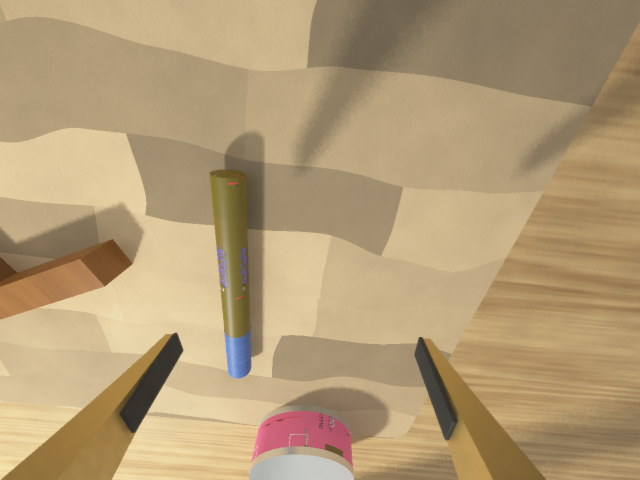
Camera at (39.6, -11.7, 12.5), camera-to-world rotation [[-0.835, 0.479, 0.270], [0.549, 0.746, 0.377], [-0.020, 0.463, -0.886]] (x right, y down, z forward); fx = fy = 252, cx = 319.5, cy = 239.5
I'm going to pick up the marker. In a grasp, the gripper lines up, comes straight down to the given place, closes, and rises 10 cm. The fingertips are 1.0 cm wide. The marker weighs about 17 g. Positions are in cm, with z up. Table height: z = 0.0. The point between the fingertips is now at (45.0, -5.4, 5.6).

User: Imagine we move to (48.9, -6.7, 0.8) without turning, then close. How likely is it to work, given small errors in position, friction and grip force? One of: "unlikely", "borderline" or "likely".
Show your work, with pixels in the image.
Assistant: Open fingertips: (160, 285) and (317, 288)
Their height above the table: 0.8 cm
Way in: clear.
The fingers overlap it by 0.8 cm from their tips.
Width at the pads: 1.6 cm
Once gripped, the pads press on it about 5° from head-on.
Weight: about 17 g
Center of mass: (235, 292), 0.4 cm horizontally from the middle of where it's gripped
The pads can hold that.
Answer: likely

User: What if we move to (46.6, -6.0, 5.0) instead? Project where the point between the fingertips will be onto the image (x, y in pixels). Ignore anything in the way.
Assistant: (261, 336)
